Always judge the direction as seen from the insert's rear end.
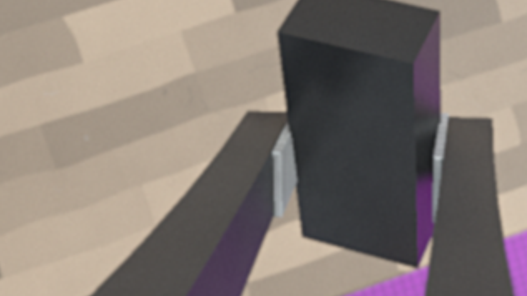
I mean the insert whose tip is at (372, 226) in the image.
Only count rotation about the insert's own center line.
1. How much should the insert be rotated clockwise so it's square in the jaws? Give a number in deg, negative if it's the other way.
-15.9
